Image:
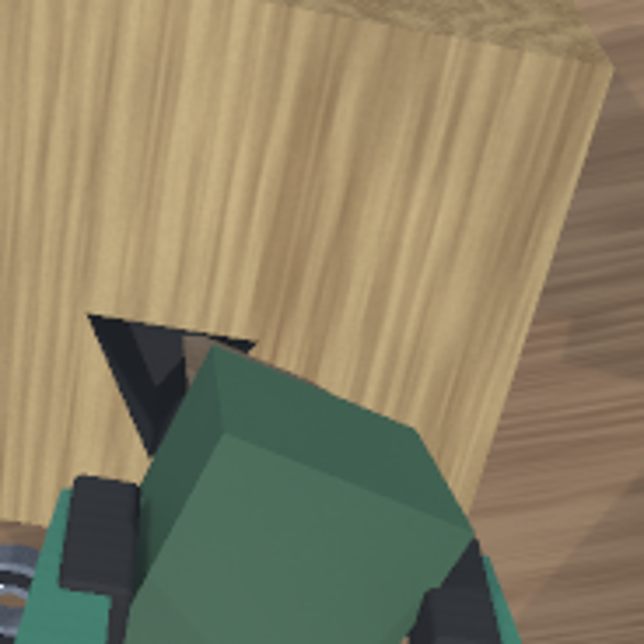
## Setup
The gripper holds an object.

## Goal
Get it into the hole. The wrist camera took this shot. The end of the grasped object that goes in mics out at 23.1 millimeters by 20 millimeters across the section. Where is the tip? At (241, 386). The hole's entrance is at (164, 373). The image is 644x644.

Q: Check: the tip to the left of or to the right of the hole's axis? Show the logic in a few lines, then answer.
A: Tip at (241, 386), hole at (164, 373)
Gap along the axis ≈ 27.0 mm
Pushed straight in, it lands at (240, 292)
Its miss has a component of 73.2 px to the right
Scale that way ≈ 7.44 px/mm
Offset = 73.2 / 7.44 = 9.8 mm
Final answer: Right
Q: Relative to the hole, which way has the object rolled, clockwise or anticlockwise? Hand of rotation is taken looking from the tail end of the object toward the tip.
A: Clockwise
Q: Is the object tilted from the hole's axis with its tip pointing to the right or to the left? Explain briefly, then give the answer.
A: Tip at (241, 386)
30 mm back along its center line: (267, 521)
If it were straight, that would be at (242, 518)
The difference has a component of 25.1 px to the right
At about 9.62 px/mm, that's 25.1 / 9.62 = 2.6 mm
Its tail end leans asin(2.6 / 30) = 5° that way, so its tip points to the left
Final answer: Left
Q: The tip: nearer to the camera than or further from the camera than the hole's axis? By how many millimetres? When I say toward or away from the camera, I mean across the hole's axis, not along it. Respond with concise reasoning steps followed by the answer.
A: Tip at (241, 386), hole at (164, 373)
Gap along the axis ≈ 27.0 mm
Pushed straight in, it lands at (240, 292)
Its miss has a component of 83.4 px nearer to the camera
Scale that way ≈ 7.03 px/mm
Offset = 83.4 / 7.03 = 11.9 mm
Final answer: Nearer, 11.9 mm
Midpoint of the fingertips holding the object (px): (272, 535)
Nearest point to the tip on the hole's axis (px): (157, 472)
